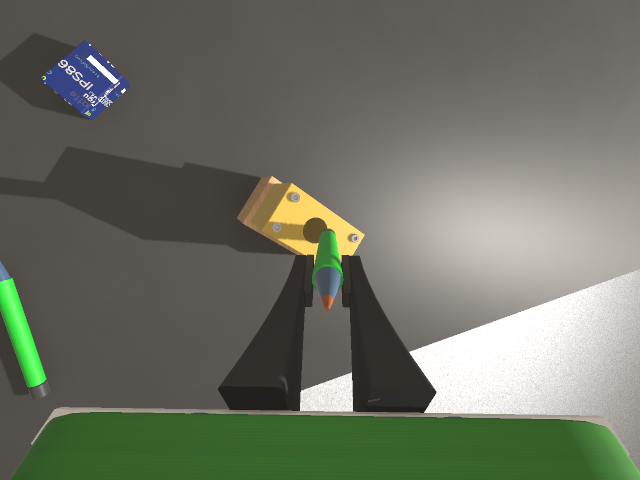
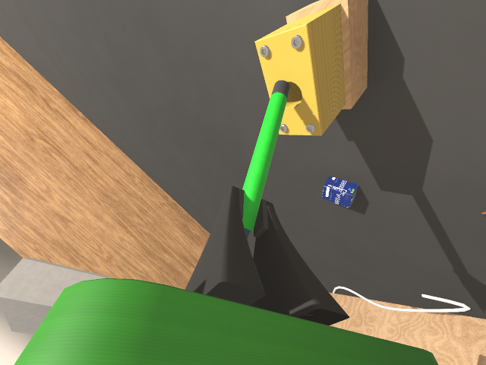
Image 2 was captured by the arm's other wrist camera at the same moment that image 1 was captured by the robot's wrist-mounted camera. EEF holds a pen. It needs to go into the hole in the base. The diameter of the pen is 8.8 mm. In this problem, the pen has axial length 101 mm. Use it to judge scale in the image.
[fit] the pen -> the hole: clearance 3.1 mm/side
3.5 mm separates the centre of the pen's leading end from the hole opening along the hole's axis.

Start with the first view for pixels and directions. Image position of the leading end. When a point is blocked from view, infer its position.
(327, 235)
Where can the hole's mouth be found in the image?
(315, 230)
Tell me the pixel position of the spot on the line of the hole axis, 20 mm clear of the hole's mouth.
(329, 236)
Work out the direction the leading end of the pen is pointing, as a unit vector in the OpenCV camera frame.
[0.01, -0.19, 0.98]
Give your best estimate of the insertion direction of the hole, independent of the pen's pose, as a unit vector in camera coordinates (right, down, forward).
[-0.39, -0.19, 0.90]
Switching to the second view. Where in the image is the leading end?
(282, 85)
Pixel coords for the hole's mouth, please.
(289, 95)
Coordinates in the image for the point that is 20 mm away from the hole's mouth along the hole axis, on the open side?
(271, 111)
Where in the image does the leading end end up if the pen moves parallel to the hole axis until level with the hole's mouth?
(285, 83)
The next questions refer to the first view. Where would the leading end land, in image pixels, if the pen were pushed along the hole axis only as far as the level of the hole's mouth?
(325, 234)
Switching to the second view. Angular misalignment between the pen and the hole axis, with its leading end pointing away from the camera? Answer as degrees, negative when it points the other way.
1.2
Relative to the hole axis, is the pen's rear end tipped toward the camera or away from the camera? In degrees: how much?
Toward, 1.2°
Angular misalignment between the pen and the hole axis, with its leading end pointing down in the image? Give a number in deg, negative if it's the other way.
-23.9
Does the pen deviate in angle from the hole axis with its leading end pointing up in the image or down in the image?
Up
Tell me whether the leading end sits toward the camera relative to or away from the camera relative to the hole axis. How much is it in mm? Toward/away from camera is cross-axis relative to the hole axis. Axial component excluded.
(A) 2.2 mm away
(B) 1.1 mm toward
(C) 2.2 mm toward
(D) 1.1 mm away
C
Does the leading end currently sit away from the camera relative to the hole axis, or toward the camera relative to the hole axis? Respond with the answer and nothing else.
Toward
